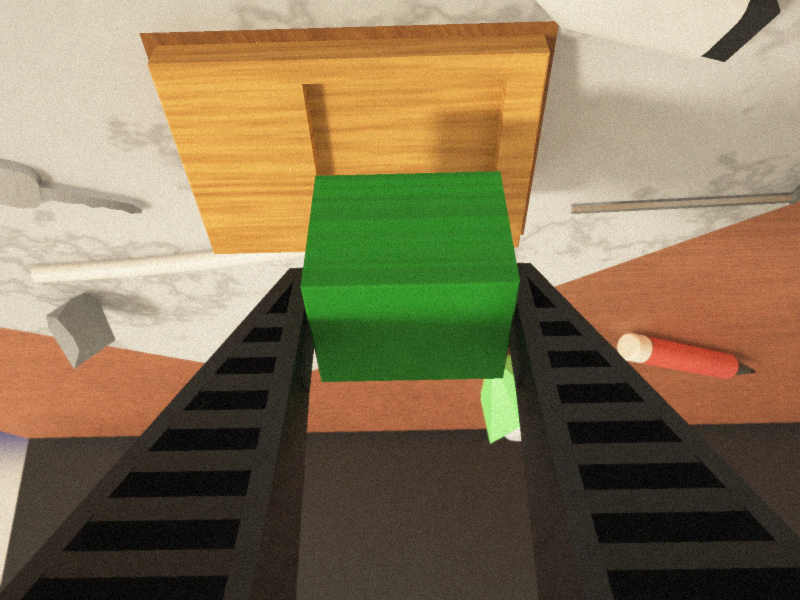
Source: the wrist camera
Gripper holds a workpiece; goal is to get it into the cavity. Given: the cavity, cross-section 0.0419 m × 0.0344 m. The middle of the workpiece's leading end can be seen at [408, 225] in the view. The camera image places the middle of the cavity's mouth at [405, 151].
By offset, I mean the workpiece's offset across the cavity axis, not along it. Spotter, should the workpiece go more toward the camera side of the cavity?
Yes
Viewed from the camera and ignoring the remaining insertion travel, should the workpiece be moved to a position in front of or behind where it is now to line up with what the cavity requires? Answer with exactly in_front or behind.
in_front
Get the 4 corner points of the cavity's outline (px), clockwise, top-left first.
[301, 84], [507, 78], [492, 207], [322, 212]
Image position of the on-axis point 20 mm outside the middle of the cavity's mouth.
[407, 210]
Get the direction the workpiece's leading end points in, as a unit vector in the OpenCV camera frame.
[-0.01, -0.76, 0.65]
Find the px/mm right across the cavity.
4.5
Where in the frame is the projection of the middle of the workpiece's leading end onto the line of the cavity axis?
[407, 221]
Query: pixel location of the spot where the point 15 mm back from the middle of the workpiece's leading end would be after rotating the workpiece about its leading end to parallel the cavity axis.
[409, 280]
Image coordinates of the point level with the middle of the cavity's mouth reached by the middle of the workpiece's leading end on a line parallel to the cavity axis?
[407, 155]
